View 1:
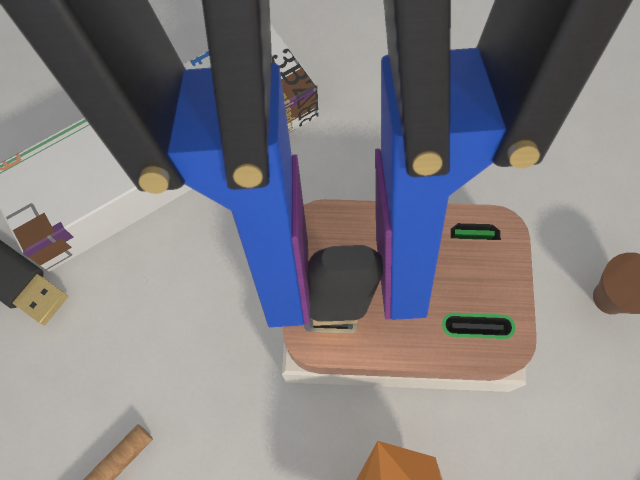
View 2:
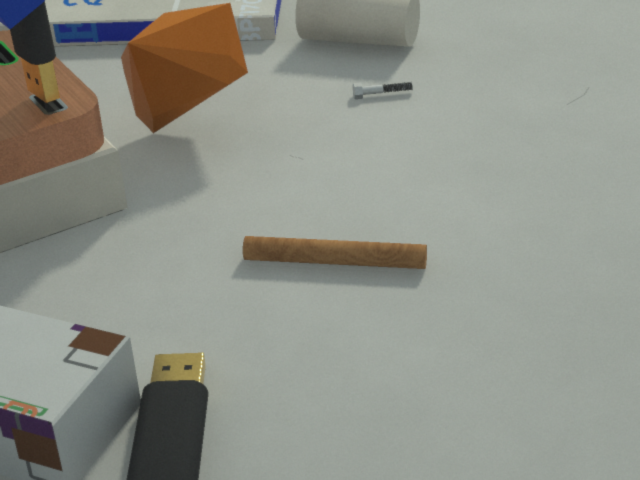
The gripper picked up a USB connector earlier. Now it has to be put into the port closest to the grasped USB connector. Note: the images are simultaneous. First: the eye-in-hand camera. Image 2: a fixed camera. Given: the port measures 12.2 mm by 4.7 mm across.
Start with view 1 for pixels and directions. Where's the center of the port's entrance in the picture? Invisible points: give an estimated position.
x=330, y=319
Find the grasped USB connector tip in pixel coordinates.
x=334, y=316
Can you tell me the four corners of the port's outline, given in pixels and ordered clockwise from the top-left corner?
x=308, y=310, x=353, y=312, x=352, y=329, x=308, y=327
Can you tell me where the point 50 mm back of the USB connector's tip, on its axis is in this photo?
x=347, y=262
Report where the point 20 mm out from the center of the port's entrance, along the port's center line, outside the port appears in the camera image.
x=330, y=302
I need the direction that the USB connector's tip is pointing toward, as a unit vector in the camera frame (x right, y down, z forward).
[-0.03, 0.33, 0.94]
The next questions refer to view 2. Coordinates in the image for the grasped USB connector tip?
x=44, y=94
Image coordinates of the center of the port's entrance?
x=48, y=102
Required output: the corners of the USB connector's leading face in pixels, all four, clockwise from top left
x=27, y=90, x=41, y=85, x=60, y=98, x=46, y=103
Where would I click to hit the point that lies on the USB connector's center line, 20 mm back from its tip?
x=29, y=28
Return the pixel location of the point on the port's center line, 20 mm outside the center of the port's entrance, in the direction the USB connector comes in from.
x=35, y=37
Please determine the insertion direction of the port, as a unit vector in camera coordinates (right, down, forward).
[0.05, 0.83, 0.56]
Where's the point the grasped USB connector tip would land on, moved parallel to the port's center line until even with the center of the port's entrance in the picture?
x=45, y=101
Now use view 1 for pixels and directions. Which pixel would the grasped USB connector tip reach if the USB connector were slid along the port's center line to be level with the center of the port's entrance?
x=334, y=318
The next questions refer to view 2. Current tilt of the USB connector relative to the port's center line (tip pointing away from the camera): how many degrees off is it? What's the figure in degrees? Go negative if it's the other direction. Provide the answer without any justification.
-2
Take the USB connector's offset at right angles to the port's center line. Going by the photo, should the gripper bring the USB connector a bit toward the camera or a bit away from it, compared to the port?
A bit toward the camera, 1 mm.
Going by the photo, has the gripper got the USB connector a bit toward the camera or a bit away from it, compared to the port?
A bit away from the camera, 1 mm.
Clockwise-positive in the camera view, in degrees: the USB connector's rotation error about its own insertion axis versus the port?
-5°
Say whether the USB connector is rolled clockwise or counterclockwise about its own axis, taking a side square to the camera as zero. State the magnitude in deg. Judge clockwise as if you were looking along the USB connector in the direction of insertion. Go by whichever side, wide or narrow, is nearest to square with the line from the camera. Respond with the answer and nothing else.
Counterclockwise, 21°
